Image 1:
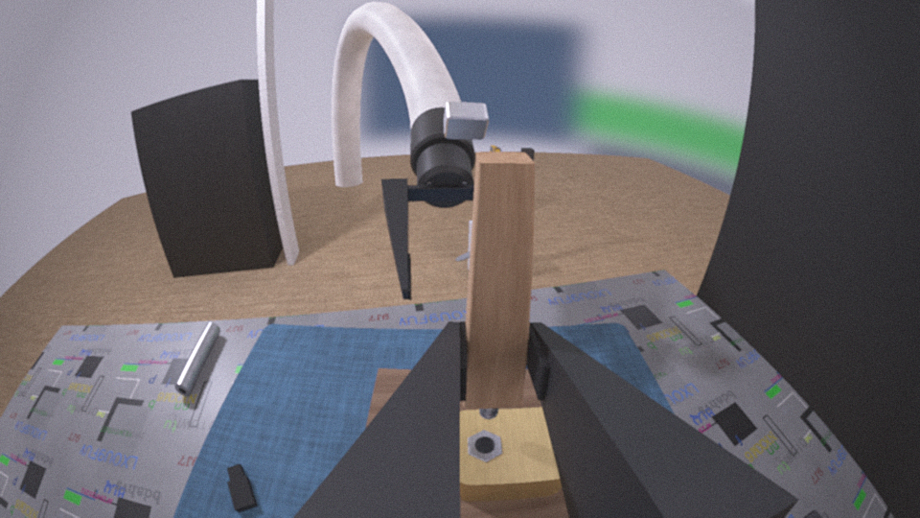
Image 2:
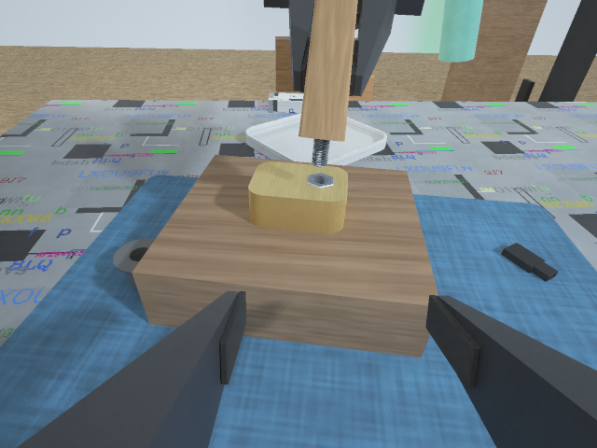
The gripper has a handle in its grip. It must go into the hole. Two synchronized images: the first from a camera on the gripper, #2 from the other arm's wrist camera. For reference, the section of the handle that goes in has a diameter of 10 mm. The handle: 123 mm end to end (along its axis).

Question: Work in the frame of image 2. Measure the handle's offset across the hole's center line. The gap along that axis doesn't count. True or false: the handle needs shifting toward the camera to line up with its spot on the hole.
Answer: False
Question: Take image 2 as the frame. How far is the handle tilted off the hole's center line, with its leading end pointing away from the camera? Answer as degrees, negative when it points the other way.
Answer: 0
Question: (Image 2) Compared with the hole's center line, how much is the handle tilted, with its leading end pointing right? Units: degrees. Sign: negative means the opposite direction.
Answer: -2
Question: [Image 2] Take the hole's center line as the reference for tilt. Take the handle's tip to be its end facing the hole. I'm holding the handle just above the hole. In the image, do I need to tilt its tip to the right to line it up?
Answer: Yes
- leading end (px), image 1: [488, 412]
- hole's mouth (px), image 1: [485, 444]
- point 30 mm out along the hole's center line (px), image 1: [489, 413]
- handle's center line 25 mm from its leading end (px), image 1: [491, 381]
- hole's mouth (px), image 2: [320, 179]
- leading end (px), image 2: [319, 164]
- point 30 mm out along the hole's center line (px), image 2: [324, 137]
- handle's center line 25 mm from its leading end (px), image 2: [323, 125]
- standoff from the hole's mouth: 16.5 mm
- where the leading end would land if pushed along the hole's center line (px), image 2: [317, 187]
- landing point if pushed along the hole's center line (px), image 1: [486, 429]
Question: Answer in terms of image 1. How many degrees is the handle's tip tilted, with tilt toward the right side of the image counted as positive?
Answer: 2°
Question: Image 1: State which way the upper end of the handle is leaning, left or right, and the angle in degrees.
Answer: Left, 2 degrees
